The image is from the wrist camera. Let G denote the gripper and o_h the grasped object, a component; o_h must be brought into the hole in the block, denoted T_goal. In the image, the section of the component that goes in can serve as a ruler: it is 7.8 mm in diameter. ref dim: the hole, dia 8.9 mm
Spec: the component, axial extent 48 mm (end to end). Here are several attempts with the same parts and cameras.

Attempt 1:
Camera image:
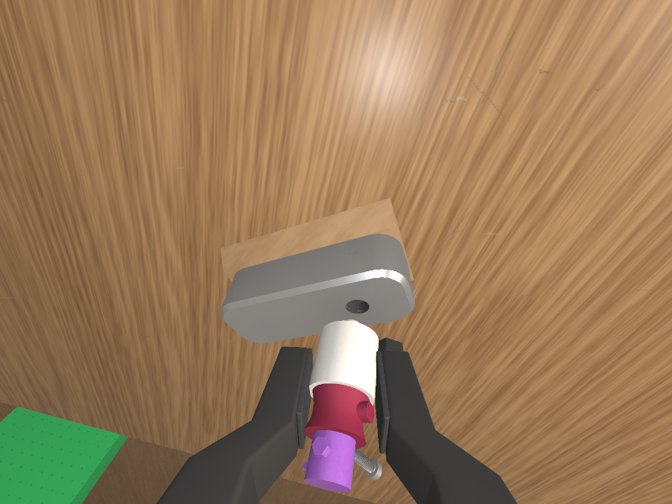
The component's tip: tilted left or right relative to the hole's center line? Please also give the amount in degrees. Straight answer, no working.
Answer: Right, 7°
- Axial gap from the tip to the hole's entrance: 6.4 mm

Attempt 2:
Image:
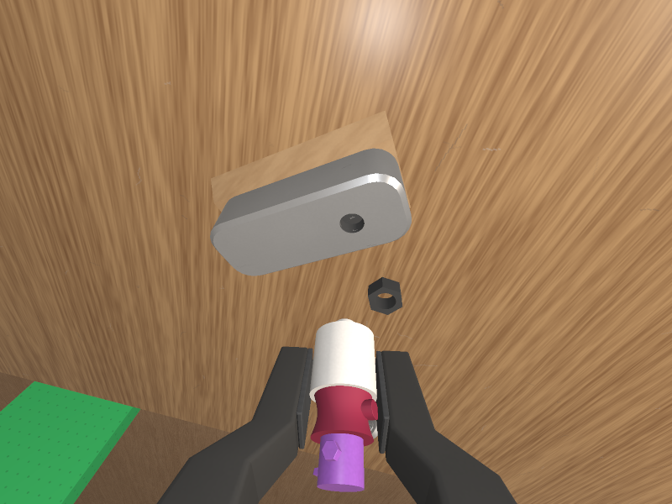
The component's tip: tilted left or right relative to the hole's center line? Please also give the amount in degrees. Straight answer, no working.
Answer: 0°
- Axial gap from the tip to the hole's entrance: 25.2 mm
